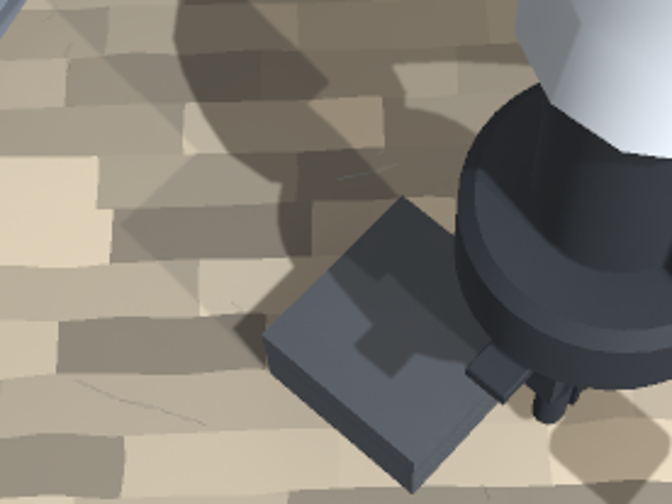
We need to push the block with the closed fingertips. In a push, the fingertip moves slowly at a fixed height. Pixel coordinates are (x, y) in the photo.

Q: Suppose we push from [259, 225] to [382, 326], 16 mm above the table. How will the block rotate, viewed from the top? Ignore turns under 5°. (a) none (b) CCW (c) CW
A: a
